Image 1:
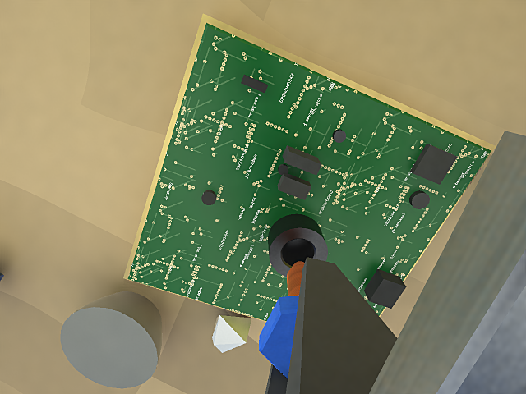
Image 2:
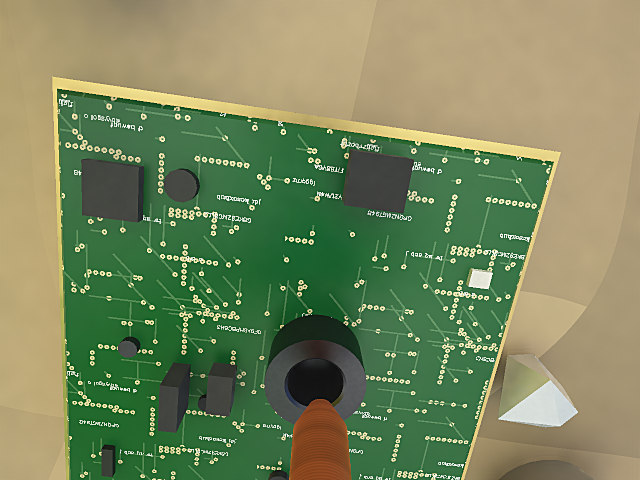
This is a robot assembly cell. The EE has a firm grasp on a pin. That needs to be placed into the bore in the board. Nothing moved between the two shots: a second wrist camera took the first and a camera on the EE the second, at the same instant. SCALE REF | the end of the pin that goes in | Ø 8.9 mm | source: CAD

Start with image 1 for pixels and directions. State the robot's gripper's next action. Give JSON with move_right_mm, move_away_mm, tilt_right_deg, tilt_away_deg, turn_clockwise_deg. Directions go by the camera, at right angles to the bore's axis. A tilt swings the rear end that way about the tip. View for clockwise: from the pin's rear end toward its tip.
{"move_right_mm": 0.5, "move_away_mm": -0.7, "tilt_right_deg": 2, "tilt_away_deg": 2, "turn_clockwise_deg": 0}
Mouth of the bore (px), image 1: (298, 254)
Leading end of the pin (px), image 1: (299, 267)
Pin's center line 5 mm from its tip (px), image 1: (301, 276)
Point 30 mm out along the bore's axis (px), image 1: (313, 319)
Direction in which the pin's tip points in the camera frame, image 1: [0.02, -0.36, 0.93]
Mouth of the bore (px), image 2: (315, 385)
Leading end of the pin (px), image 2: (320, 409)
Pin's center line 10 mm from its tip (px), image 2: (320, 456)
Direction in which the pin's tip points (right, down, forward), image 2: [0.00, -0.31, 0.95]
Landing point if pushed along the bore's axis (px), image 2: (319, 386)
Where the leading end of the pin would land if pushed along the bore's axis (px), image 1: (297, 256)

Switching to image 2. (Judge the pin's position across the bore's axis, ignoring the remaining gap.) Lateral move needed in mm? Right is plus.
-0.8 mm

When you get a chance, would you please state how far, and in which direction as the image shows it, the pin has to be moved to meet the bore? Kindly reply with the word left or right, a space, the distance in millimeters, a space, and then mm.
left 0.8 mm
